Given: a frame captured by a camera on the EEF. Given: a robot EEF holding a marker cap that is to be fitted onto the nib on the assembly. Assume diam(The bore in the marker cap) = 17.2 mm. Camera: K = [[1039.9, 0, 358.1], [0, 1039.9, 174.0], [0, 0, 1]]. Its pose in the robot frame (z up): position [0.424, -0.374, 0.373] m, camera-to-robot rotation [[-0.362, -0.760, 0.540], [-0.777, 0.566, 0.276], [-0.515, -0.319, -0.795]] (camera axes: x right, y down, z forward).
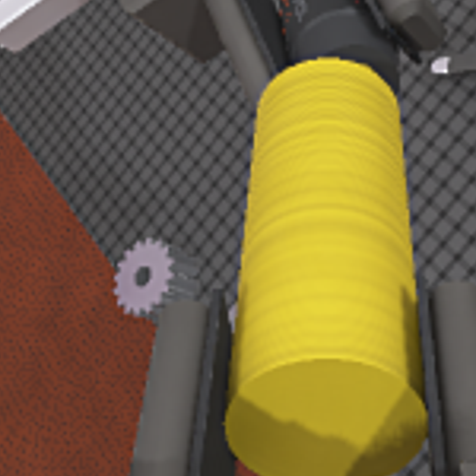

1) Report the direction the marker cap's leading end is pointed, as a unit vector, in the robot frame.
[0.90, -0.11, -0.43]
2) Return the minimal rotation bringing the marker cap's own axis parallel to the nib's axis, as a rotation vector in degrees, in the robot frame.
[2, -4, 6]
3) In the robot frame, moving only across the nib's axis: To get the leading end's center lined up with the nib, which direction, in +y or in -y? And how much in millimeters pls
3.5 mm -y
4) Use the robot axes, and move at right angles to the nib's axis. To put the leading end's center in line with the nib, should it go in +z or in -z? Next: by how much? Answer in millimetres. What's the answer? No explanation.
3.0 mm -z
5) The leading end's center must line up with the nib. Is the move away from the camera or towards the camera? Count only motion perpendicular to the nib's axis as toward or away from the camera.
away
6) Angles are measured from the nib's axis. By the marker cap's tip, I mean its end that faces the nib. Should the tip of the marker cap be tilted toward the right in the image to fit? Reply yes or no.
no
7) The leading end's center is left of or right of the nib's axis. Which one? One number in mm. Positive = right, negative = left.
-4.6
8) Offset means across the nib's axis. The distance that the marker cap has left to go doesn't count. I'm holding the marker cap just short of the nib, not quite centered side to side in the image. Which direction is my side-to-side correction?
Rightward.
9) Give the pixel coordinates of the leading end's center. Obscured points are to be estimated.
(328, 119)
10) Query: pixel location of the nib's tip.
(358, 106)
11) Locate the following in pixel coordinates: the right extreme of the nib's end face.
(374, 102)
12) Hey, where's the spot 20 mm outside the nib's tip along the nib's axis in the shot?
(381, 189)
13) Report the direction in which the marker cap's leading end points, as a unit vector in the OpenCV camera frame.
[-0.02, -0.60, 0.80]
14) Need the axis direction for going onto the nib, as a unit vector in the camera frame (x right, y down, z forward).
[-0.15, -0.59, 0.79]
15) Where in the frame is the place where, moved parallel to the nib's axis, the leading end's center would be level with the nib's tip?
(325, 107)
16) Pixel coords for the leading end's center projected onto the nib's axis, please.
(361, 118)
